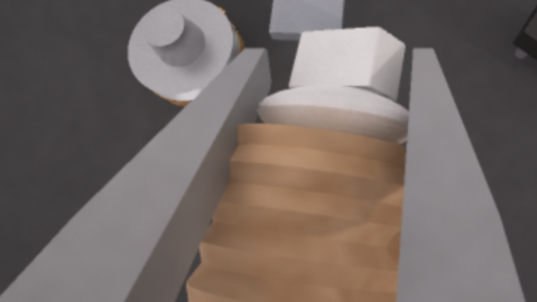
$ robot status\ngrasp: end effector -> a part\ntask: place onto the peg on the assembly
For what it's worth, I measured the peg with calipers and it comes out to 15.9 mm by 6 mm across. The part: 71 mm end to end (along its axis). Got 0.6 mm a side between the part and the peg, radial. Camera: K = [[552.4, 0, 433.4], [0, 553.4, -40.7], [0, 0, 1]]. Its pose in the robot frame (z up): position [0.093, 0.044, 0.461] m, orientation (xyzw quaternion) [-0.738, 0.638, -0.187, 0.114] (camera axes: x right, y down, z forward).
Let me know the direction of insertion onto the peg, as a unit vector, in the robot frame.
[0.99, 0.11, 0.00]

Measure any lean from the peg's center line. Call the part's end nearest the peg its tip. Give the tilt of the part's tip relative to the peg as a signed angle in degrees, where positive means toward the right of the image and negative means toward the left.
+7.4°

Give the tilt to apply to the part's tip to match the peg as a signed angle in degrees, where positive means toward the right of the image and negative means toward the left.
-7.4°

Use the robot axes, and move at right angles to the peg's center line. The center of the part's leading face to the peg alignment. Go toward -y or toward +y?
+y

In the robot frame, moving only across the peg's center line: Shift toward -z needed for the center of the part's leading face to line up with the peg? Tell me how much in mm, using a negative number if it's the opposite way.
+6

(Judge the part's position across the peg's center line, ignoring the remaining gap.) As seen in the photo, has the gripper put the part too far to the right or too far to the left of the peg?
It has put it too far to the right.

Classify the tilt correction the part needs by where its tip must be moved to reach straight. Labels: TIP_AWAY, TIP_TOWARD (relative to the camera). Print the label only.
TIP_TOWARD

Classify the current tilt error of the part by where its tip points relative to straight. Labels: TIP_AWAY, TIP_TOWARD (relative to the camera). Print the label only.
TIP_AWAY

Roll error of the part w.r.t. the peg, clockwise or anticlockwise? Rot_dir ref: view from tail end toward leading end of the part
anticlockwise

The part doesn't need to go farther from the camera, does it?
Yes, it does.

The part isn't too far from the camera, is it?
No, it isn't.

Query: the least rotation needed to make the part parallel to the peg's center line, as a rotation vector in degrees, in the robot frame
[0, -2, 7]

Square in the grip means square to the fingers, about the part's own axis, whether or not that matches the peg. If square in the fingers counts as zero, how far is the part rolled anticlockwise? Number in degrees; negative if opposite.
+27.7

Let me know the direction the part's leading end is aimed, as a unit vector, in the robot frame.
[1.00, -0.02, -0.04]

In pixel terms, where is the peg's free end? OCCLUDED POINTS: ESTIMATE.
(306, 37)

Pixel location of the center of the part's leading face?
(353, 38)

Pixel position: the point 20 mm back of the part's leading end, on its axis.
(334, 130)

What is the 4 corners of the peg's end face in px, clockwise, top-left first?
(269, 32), (340, 35), (341, 42), (272, 39)

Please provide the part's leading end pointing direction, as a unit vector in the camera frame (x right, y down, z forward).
[0.13, -0.88, 0.45]

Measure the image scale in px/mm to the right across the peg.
4.4

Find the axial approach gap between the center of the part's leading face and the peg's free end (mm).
2

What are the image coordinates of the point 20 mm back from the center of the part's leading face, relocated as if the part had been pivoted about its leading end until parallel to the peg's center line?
(347, 132)

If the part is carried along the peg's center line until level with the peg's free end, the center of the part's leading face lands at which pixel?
(353, 31)

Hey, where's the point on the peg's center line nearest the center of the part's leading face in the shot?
(305, 44)

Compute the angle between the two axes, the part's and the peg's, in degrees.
7.6
